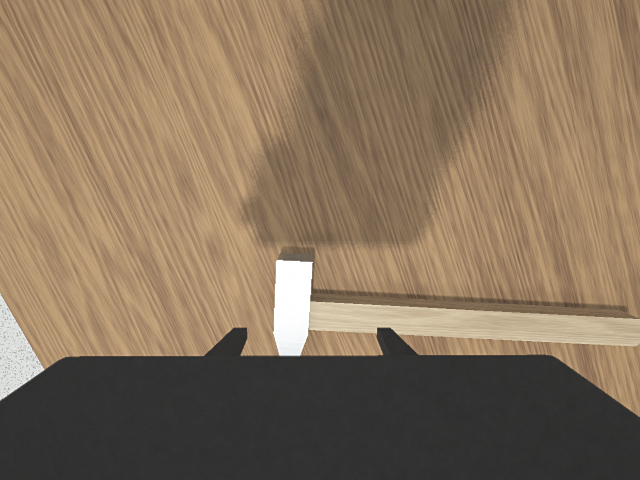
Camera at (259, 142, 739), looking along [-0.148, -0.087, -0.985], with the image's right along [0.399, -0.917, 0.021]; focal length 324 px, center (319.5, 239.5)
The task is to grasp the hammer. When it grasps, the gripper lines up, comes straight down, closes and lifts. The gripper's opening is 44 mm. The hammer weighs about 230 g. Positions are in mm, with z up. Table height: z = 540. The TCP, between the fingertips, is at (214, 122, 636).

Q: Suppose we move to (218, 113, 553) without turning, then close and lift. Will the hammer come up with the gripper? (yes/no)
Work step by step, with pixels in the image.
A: Open fingertips: (292, 268) and (366, 268)
Their height above the table: 13 mm
Way in: a finger hits the hammer at (291, 273).
Answer: no

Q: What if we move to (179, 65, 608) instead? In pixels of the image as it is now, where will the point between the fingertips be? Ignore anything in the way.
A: (398, 417)

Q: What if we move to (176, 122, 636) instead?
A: (270, 422)
